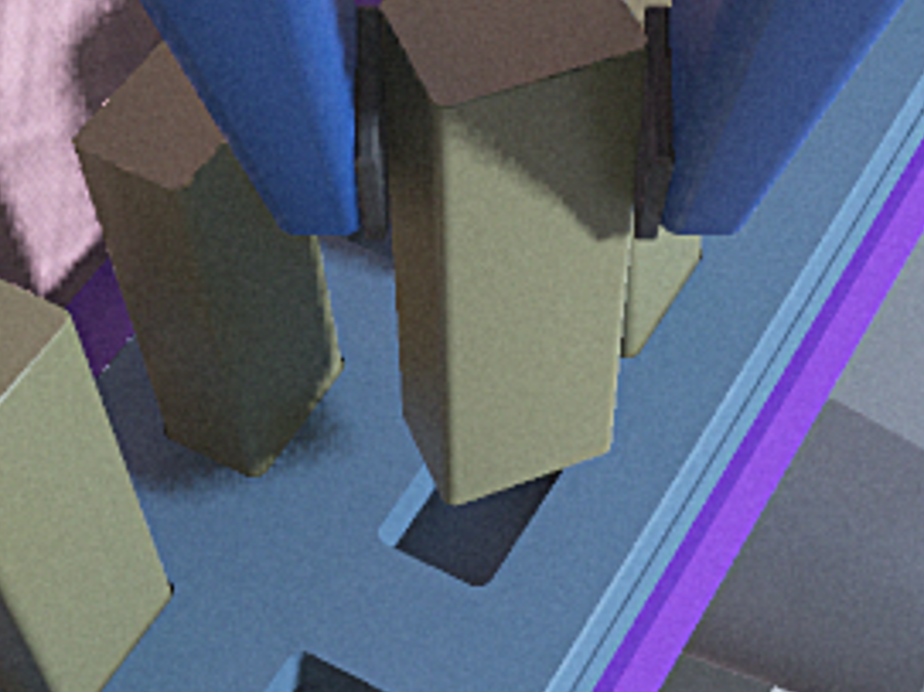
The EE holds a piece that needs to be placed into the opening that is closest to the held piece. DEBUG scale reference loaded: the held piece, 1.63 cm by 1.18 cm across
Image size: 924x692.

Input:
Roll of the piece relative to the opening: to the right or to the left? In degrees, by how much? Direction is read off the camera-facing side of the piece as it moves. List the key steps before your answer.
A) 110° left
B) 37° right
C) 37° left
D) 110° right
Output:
Across its tip, its midline runs from (421, 458) to (588, 401)
Matched to the opening, that would run from (459, 495) to (550, 366)
So it's rolled about 37° to the left
=> C

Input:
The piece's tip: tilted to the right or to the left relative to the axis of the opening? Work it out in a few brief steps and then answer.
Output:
Tip at (506, 429)
50 mm back along its center line: (513, 27)
If it were straight, that would be at (474, 27)
The difference has a component of 39.0 px to the right
At about 14.3 px/mm, that's 39.0 / 14.3 = 2.7 mm
Its tail end leans asin(2.7 / 50) = 3° that way, so its tip points to the left
=> Left

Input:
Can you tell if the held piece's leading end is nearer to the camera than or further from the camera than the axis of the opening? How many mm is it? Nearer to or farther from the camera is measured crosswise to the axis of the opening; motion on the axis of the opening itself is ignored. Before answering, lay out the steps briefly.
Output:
Tip at (506, 429), opening at (472, 497)
Gap along the axis ≈ 15.3 mm
Pushed straight in, it lands at (513, 518)
Its miss has a component of 24.3 px nearer to the camera
Scale that way ≈ 8.75 px/mm
Offset = 24.3 / 8.75 = 2.8 mm
=> Nearer, 2.8 mm

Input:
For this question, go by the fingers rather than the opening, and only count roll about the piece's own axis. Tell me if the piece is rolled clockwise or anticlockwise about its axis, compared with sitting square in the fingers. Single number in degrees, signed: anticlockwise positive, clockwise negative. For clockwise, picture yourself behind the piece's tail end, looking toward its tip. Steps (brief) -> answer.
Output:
Across its tip, its midline runs from (421, 458) to (588, 401)
Square in the fingers, that would run from (415, 429) to (596, 429)
So it's rolled about 23° anticlockwise
=> 23

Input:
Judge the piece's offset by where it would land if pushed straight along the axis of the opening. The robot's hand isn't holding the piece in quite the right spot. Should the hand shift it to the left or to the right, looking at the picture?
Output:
It should shift it to the left.

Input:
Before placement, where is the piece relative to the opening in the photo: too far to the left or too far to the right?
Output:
It's too far to the right.

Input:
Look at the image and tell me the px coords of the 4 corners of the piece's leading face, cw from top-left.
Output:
(398, 408), (562, 353), (615, 450), (446, 510)

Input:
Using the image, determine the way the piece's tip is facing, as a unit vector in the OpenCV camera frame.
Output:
[0.00, 0.59, 0.80]
